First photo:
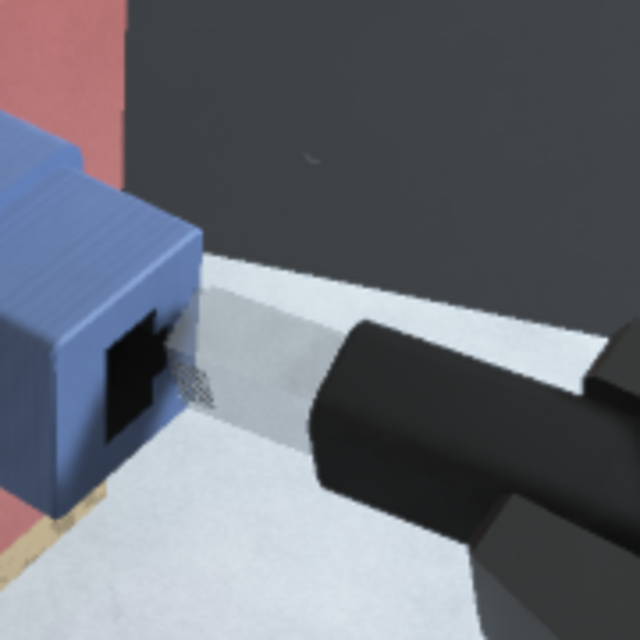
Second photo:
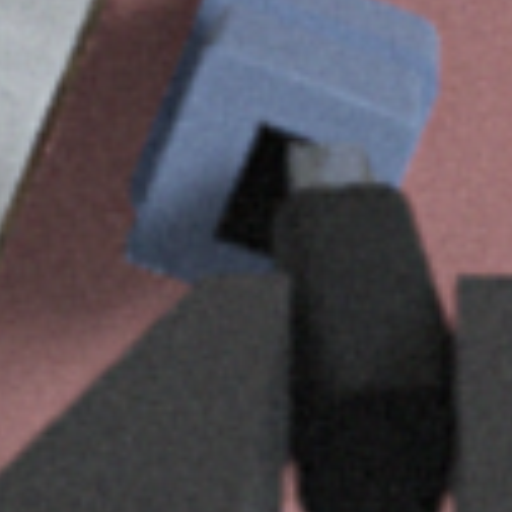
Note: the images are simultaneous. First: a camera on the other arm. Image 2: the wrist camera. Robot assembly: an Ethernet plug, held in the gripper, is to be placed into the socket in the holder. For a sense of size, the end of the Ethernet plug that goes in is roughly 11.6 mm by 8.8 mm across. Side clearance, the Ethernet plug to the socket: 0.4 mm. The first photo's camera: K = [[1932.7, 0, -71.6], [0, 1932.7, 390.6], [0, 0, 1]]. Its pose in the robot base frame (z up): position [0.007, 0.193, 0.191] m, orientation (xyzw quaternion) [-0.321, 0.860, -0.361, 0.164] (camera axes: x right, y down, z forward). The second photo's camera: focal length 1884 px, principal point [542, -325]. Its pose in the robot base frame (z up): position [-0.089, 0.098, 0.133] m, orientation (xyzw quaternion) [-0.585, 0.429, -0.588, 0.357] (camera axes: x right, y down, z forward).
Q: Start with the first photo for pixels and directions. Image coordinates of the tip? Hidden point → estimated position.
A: [187, 346]
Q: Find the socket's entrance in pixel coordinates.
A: [129, 377]
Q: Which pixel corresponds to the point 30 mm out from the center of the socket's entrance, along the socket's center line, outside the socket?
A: [412, 531]
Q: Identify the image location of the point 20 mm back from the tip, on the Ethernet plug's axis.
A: [391, 423]
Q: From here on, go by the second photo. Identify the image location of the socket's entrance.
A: [271, 192]
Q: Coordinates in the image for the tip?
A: [326, 201]
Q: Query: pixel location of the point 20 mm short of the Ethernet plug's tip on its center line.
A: [348, 301]
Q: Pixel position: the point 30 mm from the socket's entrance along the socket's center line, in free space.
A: [239, 328]
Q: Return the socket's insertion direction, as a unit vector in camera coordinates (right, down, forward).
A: [-0.06, -0.08, 0.99]
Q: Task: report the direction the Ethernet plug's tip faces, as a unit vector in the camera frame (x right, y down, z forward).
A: [-0.20, -0.14, 0.97]
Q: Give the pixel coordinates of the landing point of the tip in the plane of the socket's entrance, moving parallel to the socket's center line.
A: [327, 190]
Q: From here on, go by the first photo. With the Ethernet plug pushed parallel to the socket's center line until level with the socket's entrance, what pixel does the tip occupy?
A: [162, 333]
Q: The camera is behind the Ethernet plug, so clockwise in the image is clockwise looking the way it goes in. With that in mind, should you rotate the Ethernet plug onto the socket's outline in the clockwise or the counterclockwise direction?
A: Rotate it in the clockwise direction.
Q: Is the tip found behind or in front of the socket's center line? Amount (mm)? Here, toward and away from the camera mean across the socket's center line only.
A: Behind, 1.6 mm
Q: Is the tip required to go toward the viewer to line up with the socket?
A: Yes
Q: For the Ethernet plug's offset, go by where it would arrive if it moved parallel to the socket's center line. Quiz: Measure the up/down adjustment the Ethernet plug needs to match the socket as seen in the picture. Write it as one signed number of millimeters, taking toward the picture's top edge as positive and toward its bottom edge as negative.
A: -5.0 mm
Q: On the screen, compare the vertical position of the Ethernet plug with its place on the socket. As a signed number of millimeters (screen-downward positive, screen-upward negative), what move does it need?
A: +5.0 mm
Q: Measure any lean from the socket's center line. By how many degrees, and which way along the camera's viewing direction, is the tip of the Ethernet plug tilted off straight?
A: 6° toward the camera
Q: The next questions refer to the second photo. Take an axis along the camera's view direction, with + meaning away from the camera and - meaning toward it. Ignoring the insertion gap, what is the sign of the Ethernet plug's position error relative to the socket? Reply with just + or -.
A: -
